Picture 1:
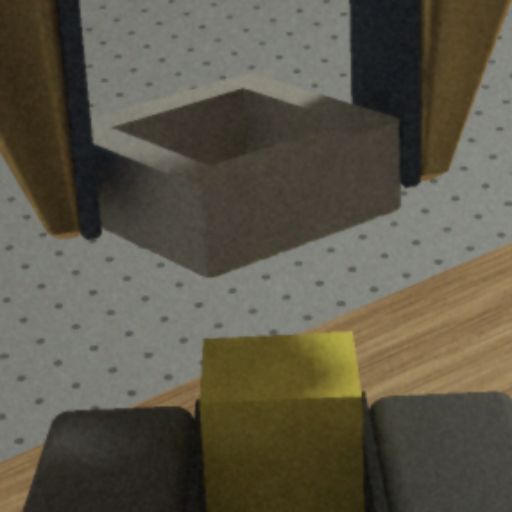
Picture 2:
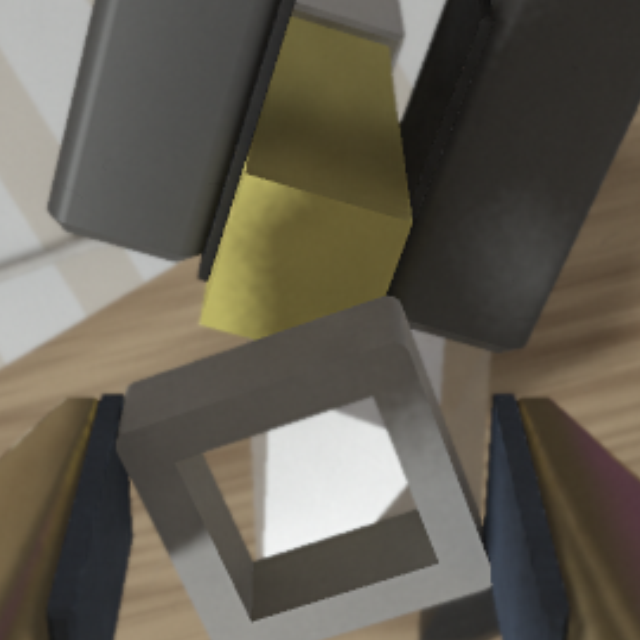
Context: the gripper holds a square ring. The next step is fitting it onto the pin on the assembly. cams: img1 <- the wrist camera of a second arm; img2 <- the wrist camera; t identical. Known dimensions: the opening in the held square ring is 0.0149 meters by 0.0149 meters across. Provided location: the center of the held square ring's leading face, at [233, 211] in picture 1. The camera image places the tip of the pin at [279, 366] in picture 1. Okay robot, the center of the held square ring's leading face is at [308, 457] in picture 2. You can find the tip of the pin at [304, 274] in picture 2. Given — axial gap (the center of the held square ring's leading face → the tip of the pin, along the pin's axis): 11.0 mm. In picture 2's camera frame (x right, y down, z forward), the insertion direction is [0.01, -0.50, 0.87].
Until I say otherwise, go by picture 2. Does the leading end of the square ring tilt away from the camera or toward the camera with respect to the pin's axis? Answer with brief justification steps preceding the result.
Leading end at [308, 457]
10 mm back along its center line: [310, 527]
If it were straight, that would be at [307, 531]
The difference has a component of 3.4 px toward the camera
At about 11.57 px/mm, that's 3.4 / 11.57 = 0.3 mm
Its rear end leans asin(0.3 / 10) = 2° that way, so its leading end points away from the camera
Answer: away
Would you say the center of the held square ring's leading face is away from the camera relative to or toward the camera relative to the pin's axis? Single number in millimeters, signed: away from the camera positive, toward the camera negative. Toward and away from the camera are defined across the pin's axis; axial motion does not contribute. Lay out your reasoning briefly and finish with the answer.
Picture 2: leading end at [308, 457], pin at [304, 274]
Picture 1: leading end at [233, 211], pin at [279, 366]
Let g be the gap along the axis, d the offset away from picture 2's camera, and s the offset to the right in picture 2
s ≈ 0.6 mm
In picture 2 it looks 14.1 mm out along the axis: 0.42 g + 0.91 d - 0.01 s = 14.1
In picture 1 it looks 14.1 mm out along the axis: 0.91 g + 0.4 d - 0.12 s = 14.1
Solving: g = 11.0 mm, d = 10.4 mm
Answer: 10.4
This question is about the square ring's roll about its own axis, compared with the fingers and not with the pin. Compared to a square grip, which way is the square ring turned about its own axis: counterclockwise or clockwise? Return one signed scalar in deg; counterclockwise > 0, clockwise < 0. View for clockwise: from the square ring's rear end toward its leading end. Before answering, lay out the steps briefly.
Across its leading end, its midline runs from [177, 500] to [442, 413]
Square in the fingers, that would run from [166, 458] to [449, 456]
So it's rolled about 20° counterclockwise
Answer: 20
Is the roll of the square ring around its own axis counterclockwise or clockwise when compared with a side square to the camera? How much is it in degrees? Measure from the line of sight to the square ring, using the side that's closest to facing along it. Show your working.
Across its leading end, its midline runs from [177, 500] to [442, 413]
Square to the camera, that would run from [166, 461] to [449, 453]
So it's rolled about 19° counterclockwise
Answer: counterclockwise, 19°
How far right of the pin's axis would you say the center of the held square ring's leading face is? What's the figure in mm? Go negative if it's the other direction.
0.6
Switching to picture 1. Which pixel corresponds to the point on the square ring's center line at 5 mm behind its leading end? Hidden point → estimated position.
[230, 159]
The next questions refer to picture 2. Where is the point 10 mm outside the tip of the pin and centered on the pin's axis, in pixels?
[302, 331]
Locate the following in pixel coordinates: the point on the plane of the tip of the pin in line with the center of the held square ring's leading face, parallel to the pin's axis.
[309, 387]
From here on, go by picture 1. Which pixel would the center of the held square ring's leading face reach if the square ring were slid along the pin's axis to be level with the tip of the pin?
[240, 324]
